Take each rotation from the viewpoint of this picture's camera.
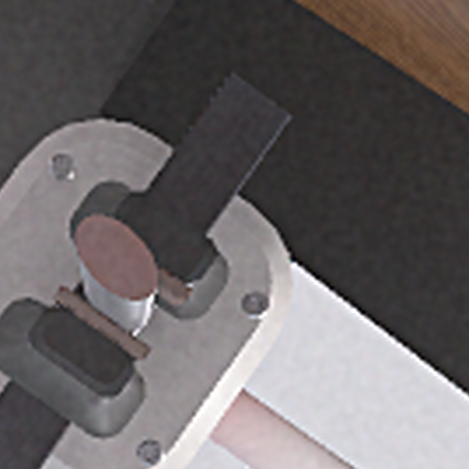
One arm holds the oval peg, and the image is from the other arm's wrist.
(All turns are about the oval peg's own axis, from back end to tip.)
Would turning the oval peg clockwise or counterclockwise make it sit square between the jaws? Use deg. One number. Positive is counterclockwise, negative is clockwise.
+12

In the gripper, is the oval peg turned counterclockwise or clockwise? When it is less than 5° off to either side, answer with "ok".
Clockwise
